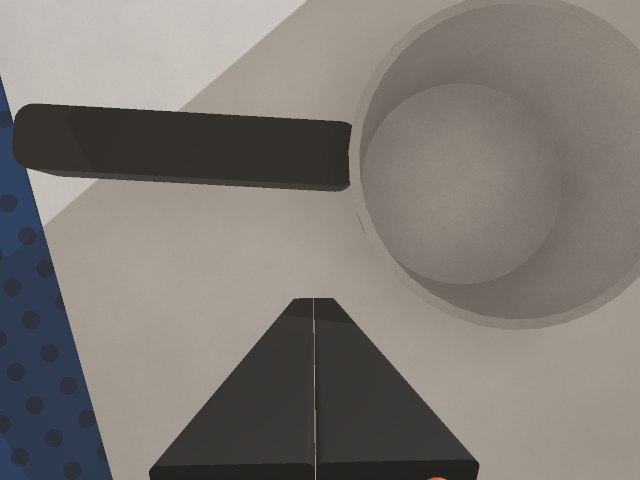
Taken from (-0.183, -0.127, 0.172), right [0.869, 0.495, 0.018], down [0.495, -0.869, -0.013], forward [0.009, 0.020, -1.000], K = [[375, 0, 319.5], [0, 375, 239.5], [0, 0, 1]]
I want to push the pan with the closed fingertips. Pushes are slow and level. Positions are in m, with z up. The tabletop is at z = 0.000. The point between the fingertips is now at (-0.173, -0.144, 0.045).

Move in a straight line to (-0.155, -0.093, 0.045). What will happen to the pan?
It slides along with almost no turn.

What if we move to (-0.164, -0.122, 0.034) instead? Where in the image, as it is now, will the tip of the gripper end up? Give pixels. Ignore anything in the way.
(363, 260)
